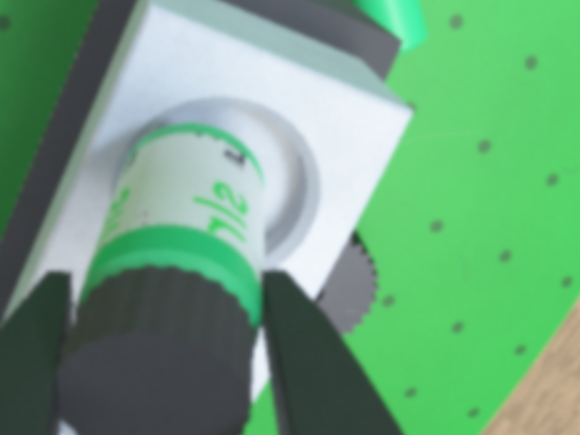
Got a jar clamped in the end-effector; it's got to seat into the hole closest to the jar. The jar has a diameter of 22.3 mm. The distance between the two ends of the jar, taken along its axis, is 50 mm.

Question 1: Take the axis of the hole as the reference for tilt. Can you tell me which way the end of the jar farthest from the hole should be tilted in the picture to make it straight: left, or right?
Right

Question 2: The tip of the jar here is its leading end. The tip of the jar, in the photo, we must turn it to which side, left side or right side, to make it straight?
left

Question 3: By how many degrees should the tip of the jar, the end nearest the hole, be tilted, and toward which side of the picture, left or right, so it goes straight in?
9° to the left

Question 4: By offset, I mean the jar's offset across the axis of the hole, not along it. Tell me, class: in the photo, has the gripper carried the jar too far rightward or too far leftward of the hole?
It has carried it too far leftward.

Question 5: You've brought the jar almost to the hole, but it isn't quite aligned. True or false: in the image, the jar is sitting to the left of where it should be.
True

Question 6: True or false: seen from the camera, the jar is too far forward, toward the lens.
True

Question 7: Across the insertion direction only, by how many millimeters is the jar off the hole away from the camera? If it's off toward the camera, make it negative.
-5.2 mm

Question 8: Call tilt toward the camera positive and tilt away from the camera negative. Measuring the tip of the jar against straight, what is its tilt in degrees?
+6°

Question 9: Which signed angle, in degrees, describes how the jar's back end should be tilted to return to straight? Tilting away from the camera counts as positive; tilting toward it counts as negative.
-6°
